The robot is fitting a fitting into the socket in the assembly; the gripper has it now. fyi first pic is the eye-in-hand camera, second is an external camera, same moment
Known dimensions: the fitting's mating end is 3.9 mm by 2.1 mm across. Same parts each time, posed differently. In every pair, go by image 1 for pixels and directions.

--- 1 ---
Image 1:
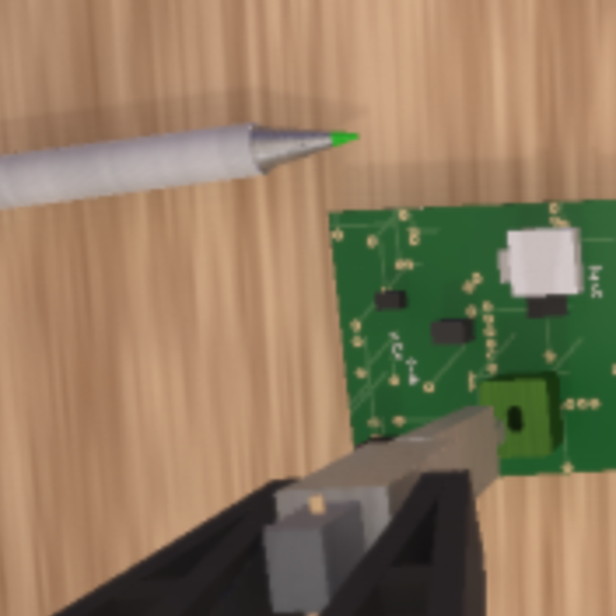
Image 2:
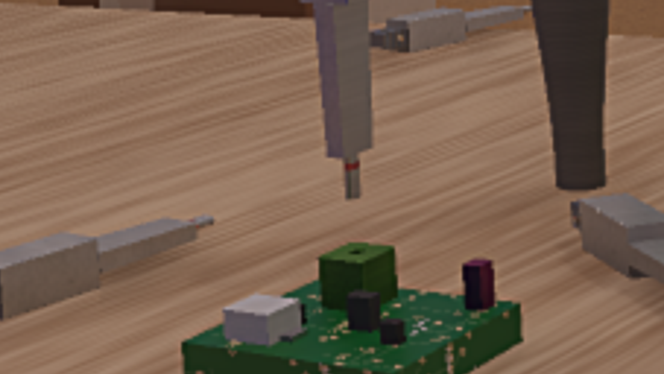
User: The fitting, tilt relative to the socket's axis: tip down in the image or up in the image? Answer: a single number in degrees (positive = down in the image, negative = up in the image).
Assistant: 0

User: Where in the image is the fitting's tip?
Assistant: (498, 430)

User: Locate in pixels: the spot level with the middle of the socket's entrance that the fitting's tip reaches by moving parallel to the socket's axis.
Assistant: (515, 419)

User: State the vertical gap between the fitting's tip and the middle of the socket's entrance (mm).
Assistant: 10.6 mm

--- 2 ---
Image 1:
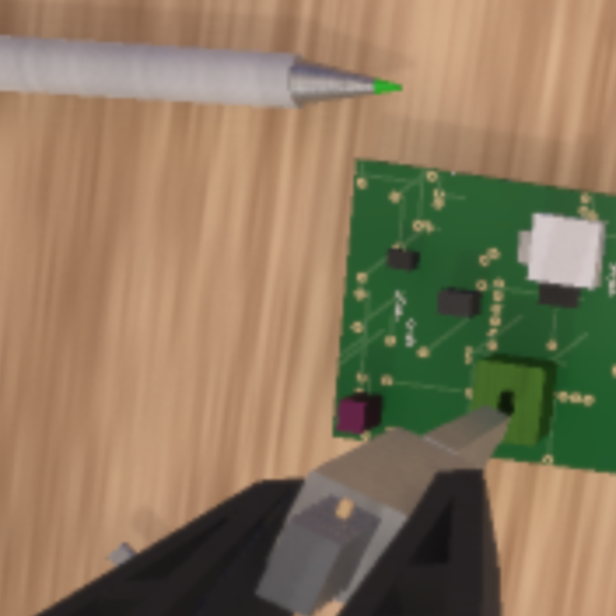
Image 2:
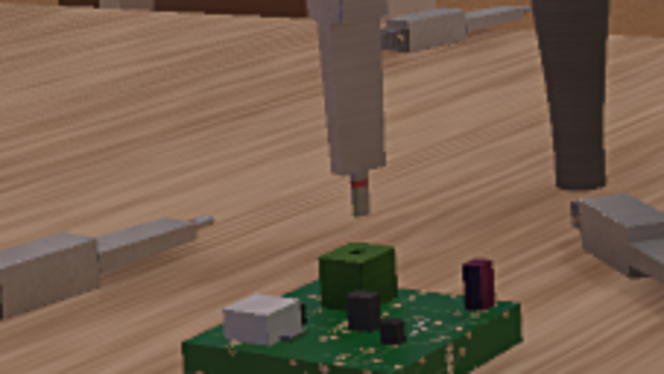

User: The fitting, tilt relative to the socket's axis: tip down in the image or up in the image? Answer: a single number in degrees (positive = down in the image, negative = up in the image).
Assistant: 0

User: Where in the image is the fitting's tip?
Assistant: (497, 431)

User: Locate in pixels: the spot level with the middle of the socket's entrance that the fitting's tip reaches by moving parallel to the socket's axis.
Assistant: (508, 424)

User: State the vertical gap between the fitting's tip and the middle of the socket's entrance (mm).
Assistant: 6.4 mm

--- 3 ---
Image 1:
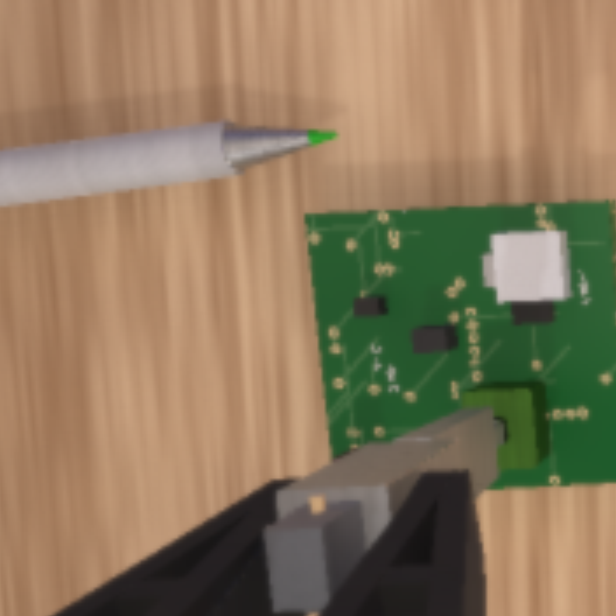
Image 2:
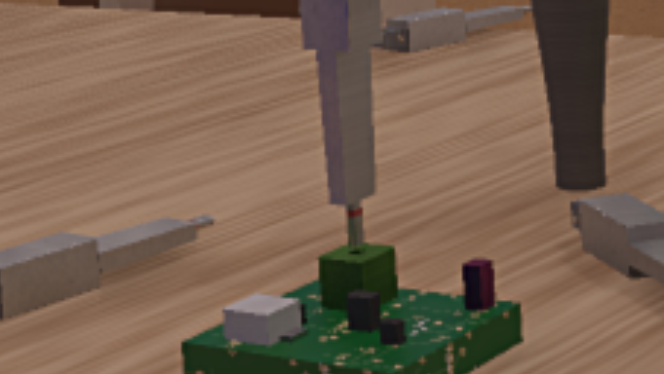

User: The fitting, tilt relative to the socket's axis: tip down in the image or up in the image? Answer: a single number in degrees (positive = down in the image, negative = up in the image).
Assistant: 0

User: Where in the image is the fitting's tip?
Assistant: (497, 431)

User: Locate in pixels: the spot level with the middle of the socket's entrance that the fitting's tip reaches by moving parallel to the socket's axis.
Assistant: (499, 430)

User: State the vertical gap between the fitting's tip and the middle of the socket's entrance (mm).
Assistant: 1.5 mm

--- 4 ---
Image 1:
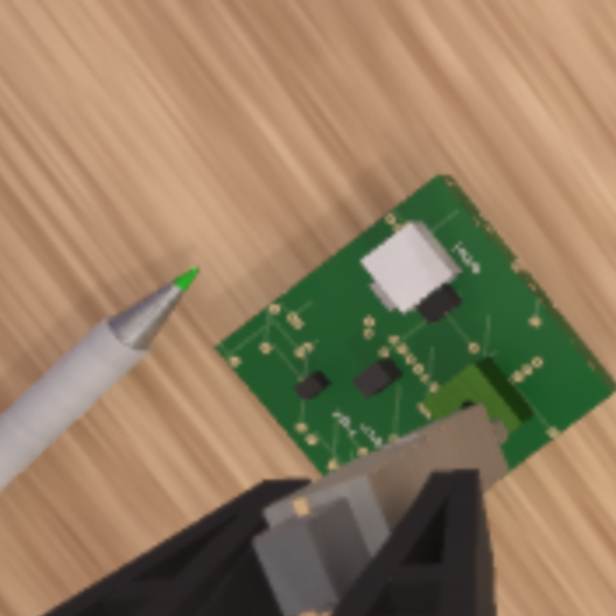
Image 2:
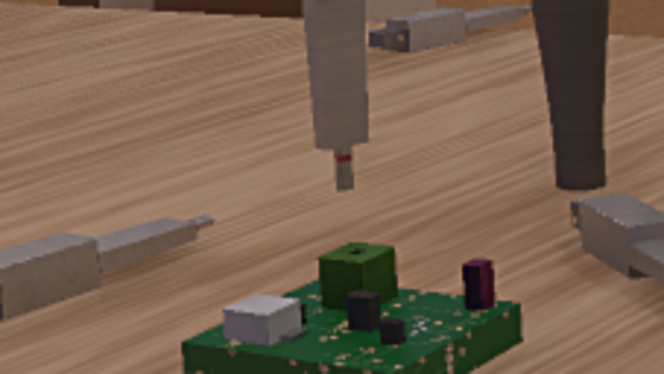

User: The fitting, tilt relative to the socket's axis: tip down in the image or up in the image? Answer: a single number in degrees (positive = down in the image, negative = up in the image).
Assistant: 0

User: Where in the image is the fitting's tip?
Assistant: (498, 429)

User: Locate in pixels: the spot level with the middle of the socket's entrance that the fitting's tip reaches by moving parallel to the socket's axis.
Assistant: (515, 417)

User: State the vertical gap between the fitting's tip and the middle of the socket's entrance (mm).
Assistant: 10.8 mm
